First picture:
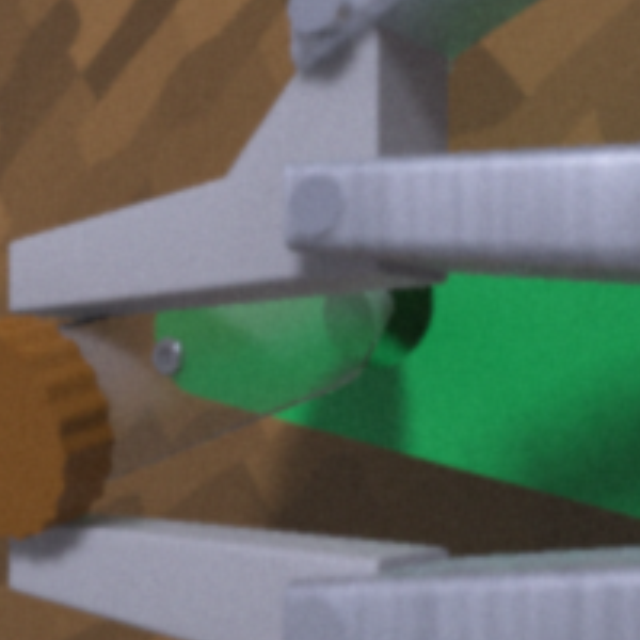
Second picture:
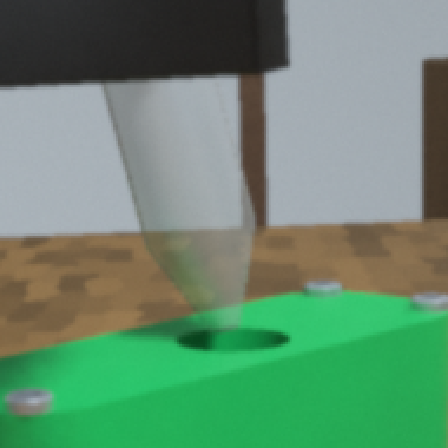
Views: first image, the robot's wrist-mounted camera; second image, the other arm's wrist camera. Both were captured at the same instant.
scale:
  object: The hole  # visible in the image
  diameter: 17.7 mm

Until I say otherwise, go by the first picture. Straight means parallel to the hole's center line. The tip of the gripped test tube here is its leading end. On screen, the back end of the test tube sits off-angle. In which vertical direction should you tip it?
Up
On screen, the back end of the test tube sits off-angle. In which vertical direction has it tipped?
Down
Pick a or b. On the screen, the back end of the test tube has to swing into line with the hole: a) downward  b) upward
b
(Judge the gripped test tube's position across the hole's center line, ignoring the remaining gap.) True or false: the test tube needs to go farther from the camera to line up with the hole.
True
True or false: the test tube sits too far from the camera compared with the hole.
False
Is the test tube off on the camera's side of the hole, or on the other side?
the camera's side
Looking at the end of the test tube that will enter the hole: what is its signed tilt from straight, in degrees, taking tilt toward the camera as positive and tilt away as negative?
-4°
